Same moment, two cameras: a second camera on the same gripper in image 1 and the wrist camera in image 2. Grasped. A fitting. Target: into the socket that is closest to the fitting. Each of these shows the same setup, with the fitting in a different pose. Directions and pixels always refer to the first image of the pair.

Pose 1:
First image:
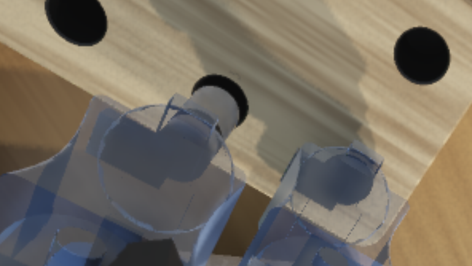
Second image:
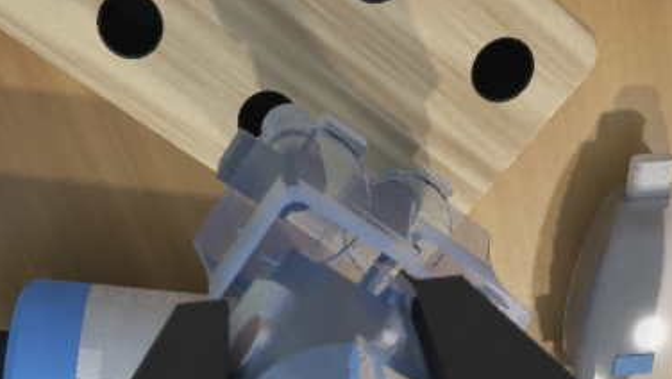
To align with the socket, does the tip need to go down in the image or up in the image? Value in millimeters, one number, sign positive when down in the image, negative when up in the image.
2.4
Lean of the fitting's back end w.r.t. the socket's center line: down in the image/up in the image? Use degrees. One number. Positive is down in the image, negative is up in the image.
0
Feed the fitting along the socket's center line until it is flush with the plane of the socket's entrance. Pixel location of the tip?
(231, 88)
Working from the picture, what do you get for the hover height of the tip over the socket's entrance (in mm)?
11.1 mm

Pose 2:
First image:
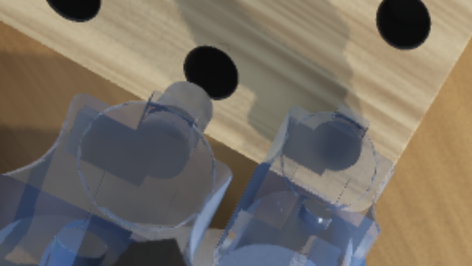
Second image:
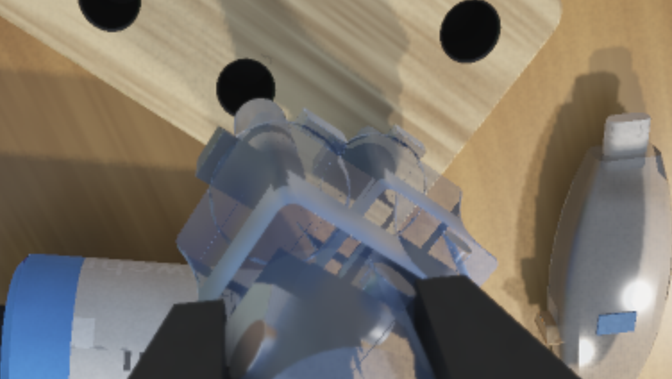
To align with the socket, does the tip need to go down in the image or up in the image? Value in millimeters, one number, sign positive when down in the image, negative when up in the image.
0.9
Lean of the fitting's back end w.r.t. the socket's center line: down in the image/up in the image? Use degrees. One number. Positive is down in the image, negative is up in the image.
1
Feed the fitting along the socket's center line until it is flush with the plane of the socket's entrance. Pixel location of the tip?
(220, 68)
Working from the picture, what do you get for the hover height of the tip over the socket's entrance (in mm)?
20.4 mm

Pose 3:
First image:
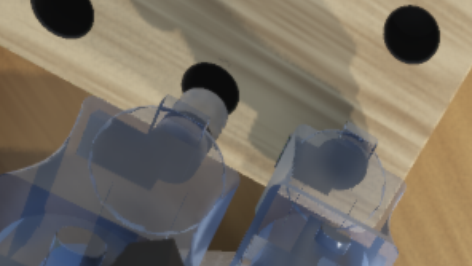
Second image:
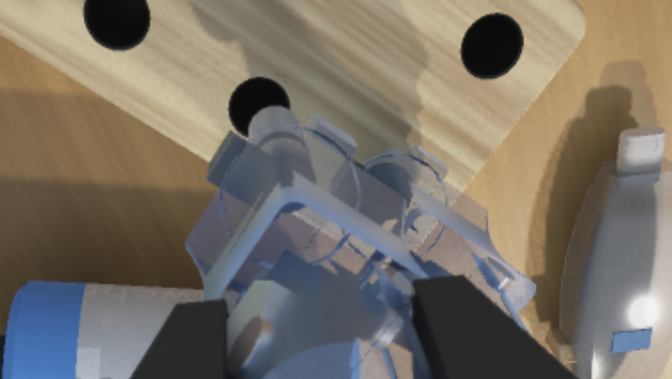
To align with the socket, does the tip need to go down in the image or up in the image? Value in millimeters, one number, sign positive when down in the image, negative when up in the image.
0.1
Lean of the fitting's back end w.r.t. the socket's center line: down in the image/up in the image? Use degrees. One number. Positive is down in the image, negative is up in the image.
0
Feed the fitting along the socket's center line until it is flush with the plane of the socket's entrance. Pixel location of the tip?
(219, 90)
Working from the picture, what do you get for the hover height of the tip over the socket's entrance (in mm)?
11.7 mm

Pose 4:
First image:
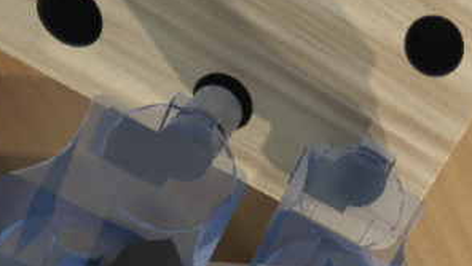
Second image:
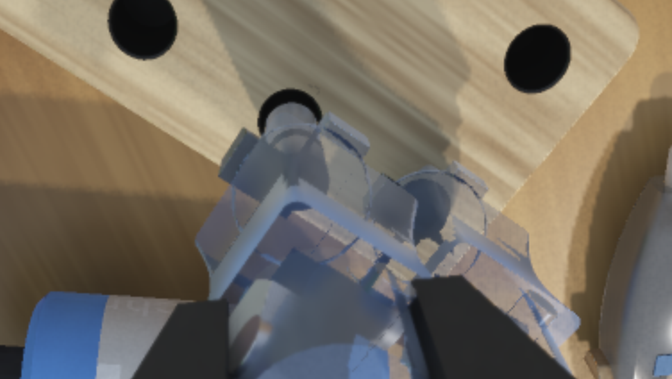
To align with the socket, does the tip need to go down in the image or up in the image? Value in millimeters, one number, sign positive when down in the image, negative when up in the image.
0.0
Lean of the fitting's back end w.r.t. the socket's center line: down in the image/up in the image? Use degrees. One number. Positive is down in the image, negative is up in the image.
0
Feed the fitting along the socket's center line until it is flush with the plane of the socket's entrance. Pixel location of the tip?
(223, 102)
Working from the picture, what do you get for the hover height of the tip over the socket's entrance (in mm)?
3.2 mm
